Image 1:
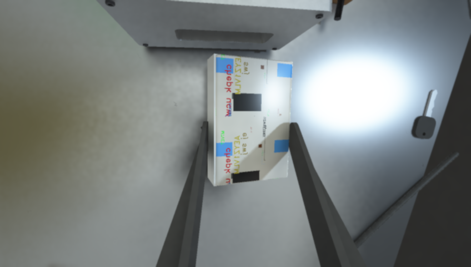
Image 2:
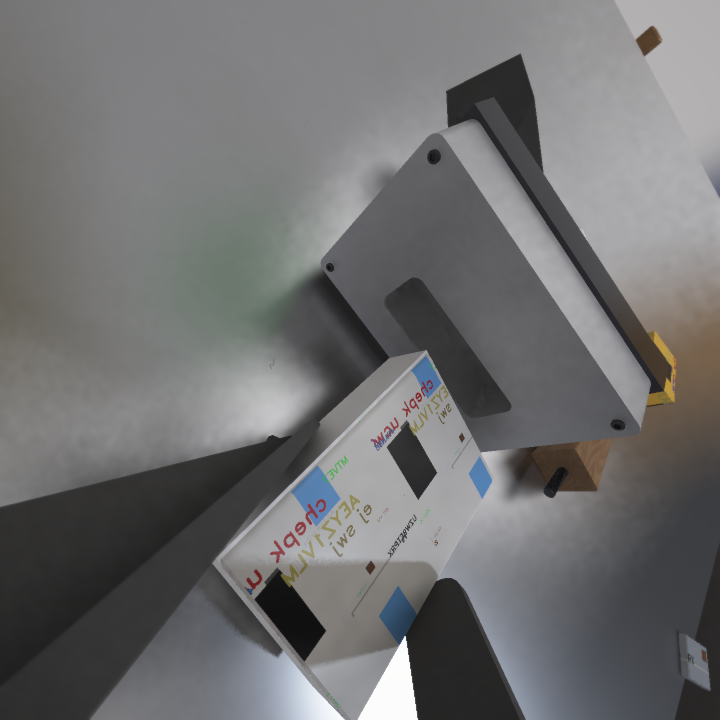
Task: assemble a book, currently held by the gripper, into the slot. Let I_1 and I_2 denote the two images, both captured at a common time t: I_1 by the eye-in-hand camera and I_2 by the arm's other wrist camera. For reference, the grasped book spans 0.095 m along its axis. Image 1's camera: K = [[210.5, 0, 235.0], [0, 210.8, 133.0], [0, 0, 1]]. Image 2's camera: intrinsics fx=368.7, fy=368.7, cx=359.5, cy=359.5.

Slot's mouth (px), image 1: (224, 37)
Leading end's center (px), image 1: (251, 60)
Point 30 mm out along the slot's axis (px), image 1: (225, 80)
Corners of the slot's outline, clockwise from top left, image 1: (173, 28), (275, 33), (264, 43), (177, 40)
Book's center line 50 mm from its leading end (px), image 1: (249, 124)
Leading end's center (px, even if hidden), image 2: (442, 419)
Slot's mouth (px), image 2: (445, 353)
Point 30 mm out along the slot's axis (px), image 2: (407, 396)
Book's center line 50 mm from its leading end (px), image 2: (371, 508)
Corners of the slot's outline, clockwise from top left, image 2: (380, 300), (416, 273), (515, 410), (469, 419)
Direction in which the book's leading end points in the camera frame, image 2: [0.62, -0.52, 0.59]
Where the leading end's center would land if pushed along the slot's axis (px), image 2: (456, 399)
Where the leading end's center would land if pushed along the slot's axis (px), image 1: (250, 42)

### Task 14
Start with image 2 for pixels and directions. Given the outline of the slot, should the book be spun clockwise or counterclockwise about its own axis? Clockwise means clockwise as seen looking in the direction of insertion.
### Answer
Counterclockwise

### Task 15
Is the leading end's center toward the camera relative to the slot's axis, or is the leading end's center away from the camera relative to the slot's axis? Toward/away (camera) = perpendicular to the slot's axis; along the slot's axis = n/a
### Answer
Away

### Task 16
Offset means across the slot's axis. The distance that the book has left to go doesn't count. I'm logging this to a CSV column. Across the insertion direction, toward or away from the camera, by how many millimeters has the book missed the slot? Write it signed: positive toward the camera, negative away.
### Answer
-19

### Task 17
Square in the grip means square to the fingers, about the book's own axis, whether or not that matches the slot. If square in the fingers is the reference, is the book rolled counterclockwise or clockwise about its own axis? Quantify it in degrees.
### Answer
Clockwise, 19 degrees

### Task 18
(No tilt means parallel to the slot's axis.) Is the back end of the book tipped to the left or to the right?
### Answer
left

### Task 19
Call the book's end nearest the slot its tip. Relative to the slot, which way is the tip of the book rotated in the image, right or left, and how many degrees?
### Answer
Right, 2 degrees

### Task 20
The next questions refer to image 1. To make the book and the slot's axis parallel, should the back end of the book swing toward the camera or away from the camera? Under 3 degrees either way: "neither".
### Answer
neither

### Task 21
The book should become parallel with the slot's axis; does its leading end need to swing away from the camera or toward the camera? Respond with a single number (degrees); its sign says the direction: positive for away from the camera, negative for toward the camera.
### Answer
0
